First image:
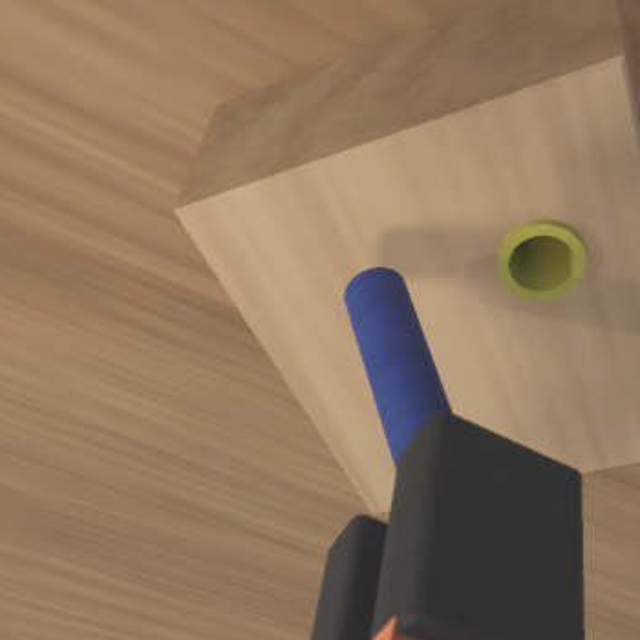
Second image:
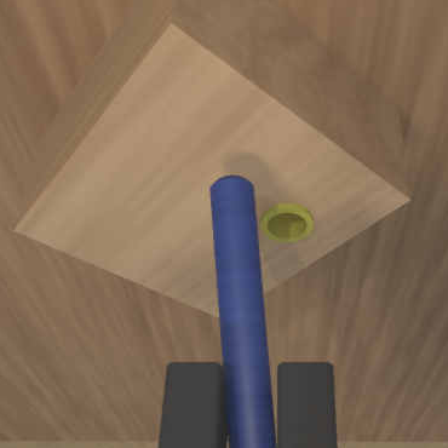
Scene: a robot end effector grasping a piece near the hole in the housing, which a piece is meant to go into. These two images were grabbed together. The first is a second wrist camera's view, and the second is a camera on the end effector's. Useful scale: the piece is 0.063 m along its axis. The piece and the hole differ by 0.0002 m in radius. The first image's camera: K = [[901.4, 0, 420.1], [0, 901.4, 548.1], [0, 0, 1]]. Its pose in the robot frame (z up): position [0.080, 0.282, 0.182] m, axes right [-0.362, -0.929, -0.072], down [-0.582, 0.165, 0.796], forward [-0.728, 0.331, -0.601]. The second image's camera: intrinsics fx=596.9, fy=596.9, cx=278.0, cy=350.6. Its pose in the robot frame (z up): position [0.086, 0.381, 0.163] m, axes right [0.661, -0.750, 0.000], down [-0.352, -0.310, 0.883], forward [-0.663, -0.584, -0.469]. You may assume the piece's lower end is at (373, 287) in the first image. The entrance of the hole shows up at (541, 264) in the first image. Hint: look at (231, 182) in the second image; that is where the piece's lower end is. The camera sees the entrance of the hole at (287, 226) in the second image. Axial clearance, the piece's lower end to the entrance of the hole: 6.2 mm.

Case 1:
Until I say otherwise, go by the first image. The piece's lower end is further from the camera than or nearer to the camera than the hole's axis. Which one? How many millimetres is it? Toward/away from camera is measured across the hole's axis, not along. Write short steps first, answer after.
The first image: tip at (373, 287), hole at (541, 264)
The second image: tip at (231, 182), hole at (287, 226)
Let g be the gap along the axis, d the offset away from the first image's camera, and s the offset to the right in the first image
s ≈ -24.6 mm
In the first image it looks 1.9 mm out along the axis: 0.58 g + 0.81 d + 0.12 s = 1.9
In the second image it looks -11.7 mm across the axis (right is positive): -0.91 d + 0.41 s = -11.7
Solving: g = 5.9 mm, d = 1.8 mm
So: further, 1.8 mm

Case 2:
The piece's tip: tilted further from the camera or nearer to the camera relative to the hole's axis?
nearer

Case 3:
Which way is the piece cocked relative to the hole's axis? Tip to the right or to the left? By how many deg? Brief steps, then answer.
Tip at (373, 287)
20 mm back along its center line: (405, 384)
If it were straight, that would be at (357, 380)
The difference has a component of 47.1 px to the right
At about 7.41 px/mm, that's 47.1 / 7.41 = 6.4 mm
Its back end leans asin(6.4 / 20) = 19° that way, so its tip points to the left
So: left, 19 degrees

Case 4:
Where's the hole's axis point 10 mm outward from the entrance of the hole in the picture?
(542, 306)

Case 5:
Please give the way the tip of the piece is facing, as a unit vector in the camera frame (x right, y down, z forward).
[-0.25, -0.81, 0.53]

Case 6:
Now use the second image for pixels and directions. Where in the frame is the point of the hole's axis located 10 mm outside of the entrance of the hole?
(287, 258)

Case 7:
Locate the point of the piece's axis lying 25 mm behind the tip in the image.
(240, 296)

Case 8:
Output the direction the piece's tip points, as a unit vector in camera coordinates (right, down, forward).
[-0.09, -0.98, 0.17]

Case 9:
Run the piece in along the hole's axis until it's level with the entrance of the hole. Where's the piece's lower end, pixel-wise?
(232, 161)

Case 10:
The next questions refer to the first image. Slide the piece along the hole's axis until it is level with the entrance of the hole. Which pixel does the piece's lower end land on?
(377, 262)
